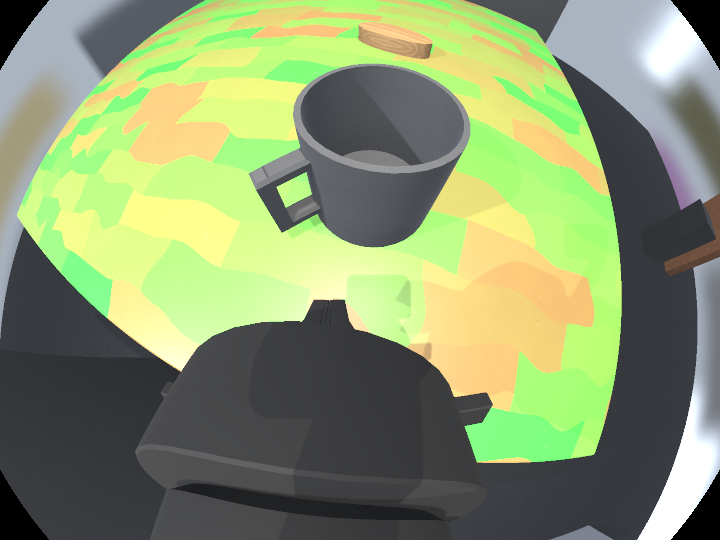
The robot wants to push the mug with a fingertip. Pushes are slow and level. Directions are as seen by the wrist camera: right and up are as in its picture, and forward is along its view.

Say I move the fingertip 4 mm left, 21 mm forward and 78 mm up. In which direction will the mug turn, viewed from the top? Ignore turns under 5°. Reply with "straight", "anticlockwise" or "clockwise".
clockwise
